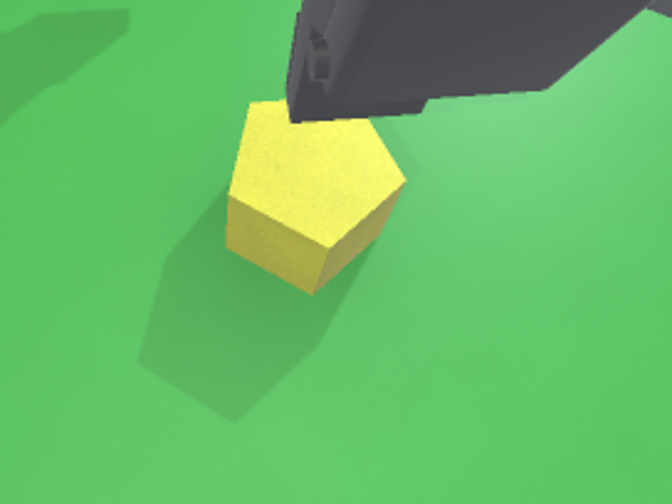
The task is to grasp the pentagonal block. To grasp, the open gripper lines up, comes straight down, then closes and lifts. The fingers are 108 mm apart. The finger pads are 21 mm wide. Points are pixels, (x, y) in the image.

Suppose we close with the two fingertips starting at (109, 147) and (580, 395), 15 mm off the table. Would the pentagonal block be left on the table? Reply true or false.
false
